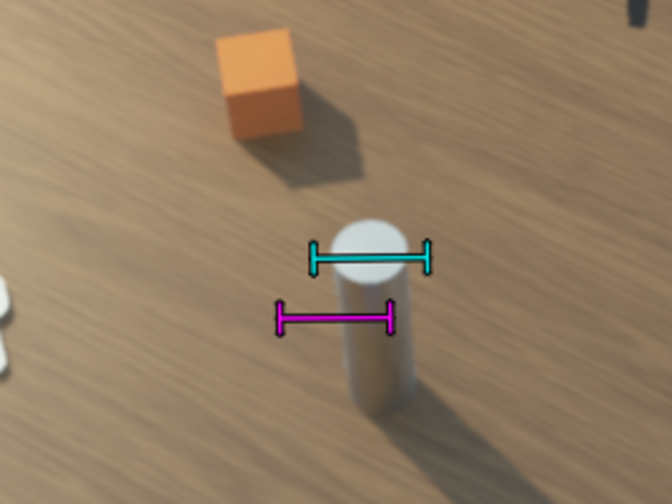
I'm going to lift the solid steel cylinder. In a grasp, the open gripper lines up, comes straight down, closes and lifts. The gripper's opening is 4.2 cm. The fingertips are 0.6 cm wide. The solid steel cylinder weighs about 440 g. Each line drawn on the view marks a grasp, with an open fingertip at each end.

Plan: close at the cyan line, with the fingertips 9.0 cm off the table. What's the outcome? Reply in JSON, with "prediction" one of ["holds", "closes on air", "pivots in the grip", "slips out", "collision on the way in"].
{"prediction": "holds"}
